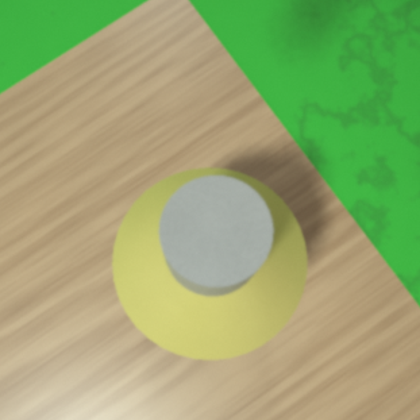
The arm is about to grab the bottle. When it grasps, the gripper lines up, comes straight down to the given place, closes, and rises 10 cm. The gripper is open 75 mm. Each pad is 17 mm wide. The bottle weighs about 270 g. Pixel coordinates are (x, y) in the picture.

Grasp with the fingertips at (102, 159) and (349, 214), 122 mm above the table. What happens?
It slips out as the fingers close.
